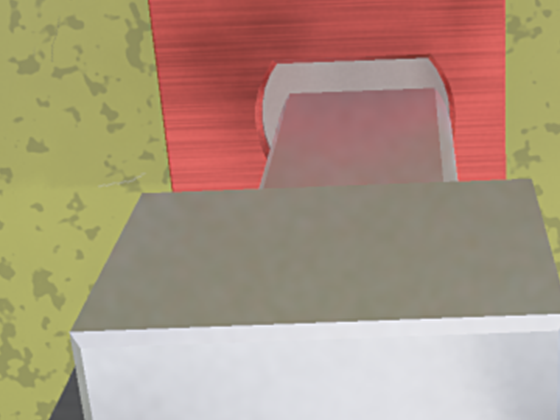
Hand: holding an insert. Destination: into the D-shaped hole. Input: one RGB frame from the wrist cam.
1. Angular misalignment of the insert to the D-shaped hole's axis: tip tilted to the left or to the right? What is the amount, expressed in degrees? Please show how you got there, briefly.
Tip at x=365, y=137
50 mm back along its center line: x=355, y=258
If it were straight, that would be at x=355, y=258
The difference has a component of 0.6 px to the right
At about 7.58 px/mm, that's 0.6 / 7.58 = 0.1 mm
Its tail end leans asin(0.1 / 50) = 0° that way
Answer: 0 degrees
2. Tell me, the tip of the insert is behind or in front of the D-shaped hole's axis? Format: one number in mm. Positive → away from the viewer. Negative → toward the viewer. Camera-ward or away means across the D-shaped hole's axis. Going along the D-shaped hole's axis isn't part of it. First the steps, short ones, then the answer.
Tip at x=365, y=137, D-shaped hole at x=355, y=119
Gap along the axis ≈ 6.1 mm
Pushed straight in, it lands at x=366, y=125
Its miss has a component of 5.3 px away from the viewer
Scale that way ≈ 5.54 px/mm
Offset = 5.3 / 5.54 = 1.0 mm
Answer: +1.0
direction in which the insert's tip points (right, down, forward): [-0.01, -0.42, 0.91]
